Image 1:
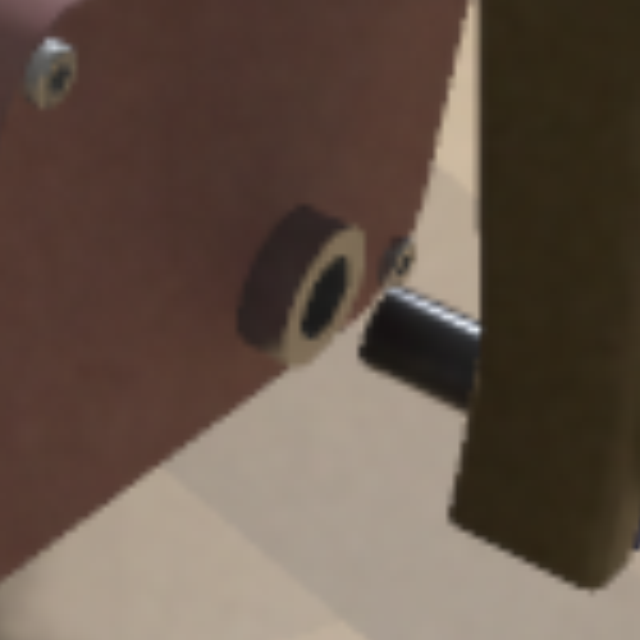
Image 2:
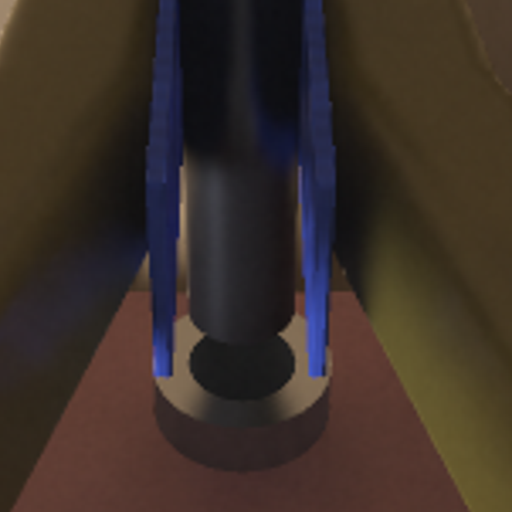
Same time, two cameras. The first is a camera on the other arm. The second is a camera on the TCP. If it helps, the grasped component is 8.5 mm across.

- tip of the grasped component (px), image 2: (241, 306)
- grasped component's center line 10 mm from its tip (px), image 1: (474, 368)

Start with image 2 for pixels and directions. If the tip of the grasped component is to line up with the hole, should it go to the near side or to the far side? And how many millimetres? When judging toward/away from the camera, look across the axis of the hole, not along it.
0.0 mm
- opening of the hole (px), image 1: (326, 297)
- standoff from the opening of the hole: 6.4 mm
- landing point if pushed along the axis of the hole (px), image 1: (326, 297)
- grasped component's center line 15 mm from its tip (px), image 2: (241, 160)
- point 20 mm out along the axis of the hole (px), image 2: (242, 174)
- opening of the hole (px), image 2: (242, 362)
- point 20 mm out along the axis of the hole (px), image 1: (507, 385)
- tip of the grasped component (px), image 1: (383, 324)
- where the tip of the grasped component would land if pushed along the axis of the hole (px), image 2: (241, 362)
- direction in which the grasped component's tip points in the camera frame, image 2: [0.00, 0.86, 0.51]
